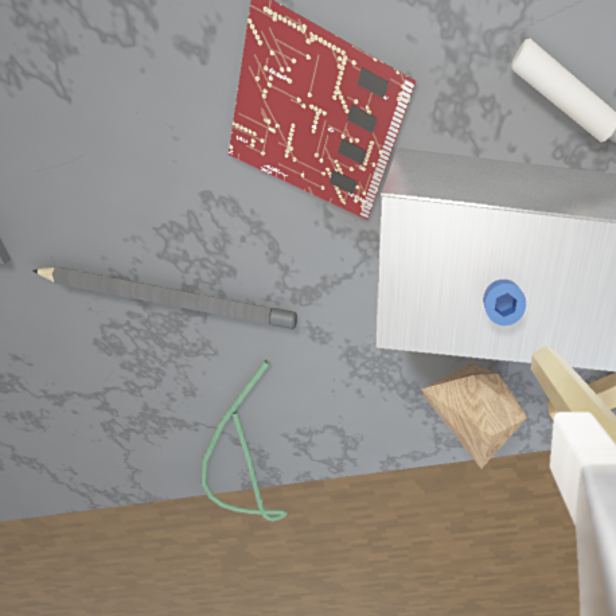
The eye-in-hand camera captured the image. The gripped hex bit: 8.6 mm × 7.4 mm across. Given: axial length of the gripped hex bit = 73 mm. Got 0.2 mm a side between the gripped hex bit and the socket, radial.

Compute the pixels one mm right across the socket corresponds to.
2.7

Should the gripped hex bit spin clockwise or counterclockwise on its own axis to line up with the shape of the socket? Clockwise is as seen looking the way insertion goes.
Clockwise

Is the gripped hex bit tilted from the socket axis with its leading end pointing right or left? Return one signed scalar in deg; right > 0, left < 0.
0

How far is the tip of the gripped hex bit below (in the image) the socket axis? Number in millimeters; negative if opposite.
4.1

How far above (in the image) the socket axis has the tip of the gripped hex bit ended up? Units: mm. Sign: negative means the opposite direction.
-4.1

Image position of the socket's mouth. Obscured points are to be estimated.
x=505, y=305

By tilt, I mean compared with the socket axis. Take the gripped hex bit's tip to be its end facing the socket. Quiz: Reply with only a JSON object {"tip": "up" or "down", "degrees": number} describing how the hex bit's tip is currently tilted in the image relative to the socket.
{"tip": "down", "degrees": 4}

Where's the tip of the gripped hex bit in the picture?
x=544, y=360

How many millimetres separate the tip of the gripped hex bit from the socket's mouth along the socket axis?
Hard to tell when looking along the axis: roughly 46 to 67 mm. A side view would help.

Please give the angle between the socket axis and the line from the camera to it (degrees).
13

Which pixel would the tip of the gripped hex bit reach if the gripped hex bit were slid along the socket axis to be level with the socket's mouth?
x=518, y=316

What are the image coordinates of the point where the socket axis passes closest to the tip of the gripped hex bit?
x=527, y=346

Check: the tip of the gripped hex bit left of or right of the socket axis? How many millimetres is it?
5.0 mm right

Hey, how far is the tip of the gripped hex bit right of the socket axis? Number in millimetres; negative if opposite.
5.0
